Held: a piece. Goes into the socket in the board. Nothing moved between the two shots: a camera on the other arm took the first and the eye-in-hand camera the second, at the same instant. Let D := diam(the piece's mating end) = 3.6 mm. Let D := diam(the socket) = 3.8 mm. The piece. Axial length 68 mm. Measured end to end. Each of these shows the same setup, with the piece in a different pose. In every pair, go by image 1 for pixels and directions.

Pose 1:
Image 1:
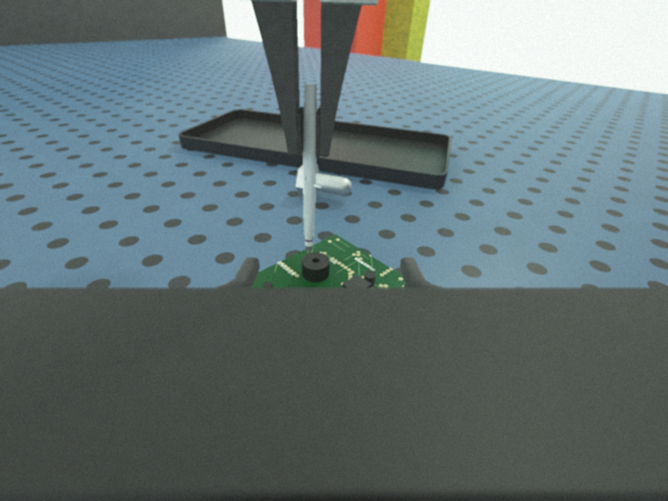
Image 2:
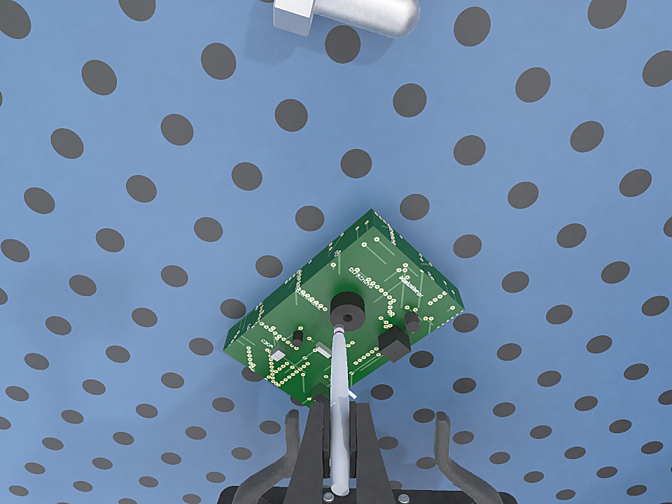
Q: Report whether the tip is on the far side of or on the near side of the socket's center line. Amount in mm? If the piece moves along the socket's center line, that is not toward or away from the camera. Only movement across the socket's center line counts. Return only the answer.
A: Far side, 1 mm
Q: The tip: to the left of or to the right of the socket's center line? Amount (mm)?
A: Left, 3 mm
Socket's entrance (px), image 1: (315, 260)
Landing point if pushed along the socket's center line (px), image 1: (309, 259)
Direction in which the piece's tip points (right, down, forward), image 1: [-0.04, 0.88, 0.47]

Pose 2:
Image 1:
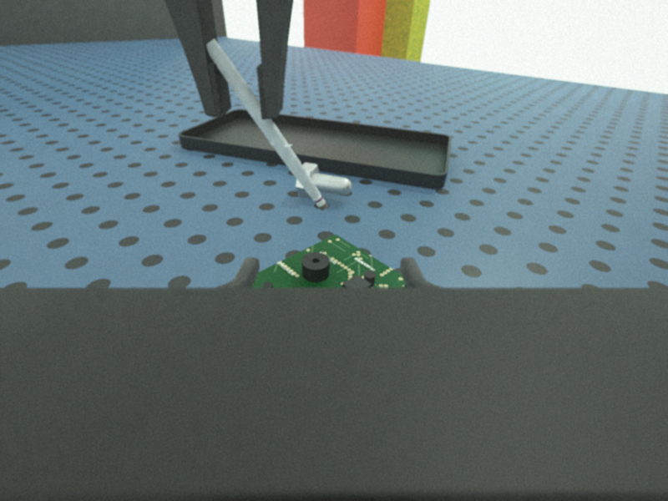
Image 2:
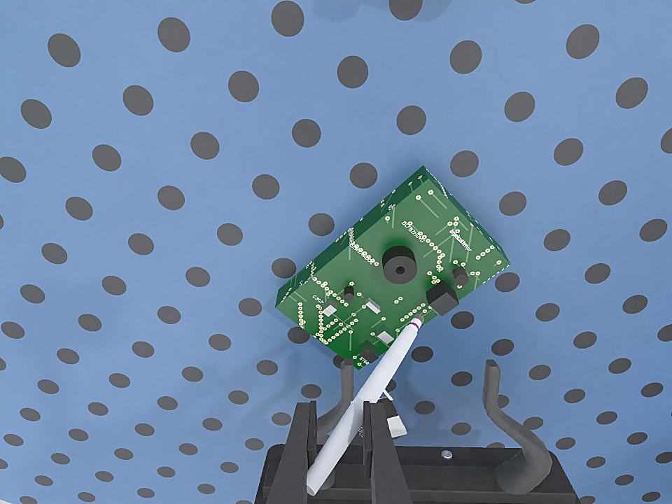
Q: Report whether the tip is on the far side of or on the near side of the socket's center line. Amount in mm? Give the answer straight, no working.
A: Near side, 1 mm
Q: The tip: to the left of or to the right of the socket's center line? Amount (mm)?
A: Right, 4 mm
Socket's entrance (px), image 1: (315, 260)
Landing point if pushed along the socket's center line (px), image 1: (323, 261)
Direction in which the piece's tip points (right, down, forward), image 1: [0.49, 0.65, 0.58]

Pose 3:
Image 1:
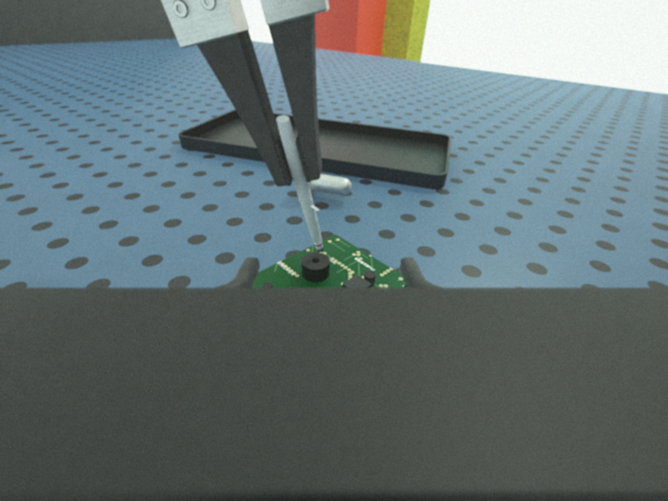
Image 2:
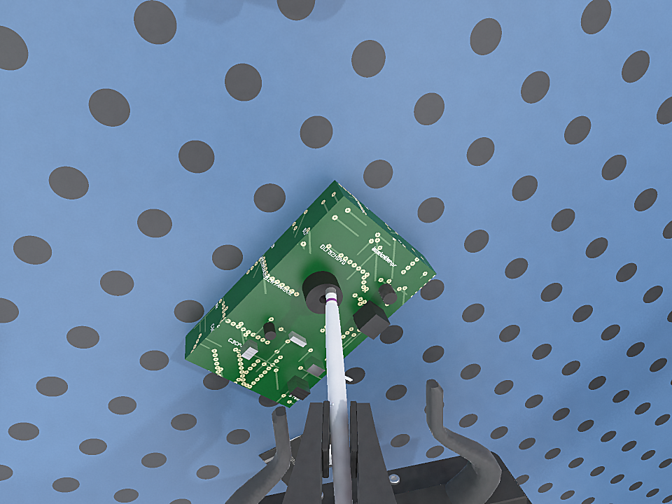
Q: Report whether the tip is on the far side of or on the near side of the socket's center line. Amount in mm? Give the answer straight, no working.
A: Far side, 5 mm
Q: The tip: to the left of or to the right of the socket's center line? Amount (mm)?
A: Right, 2 mm
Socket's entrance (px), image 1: (315, 260)
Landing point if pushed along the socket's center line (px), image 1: (320, 253)
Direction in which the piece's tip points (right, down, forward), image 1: [0.14, 0.61, 0.78]
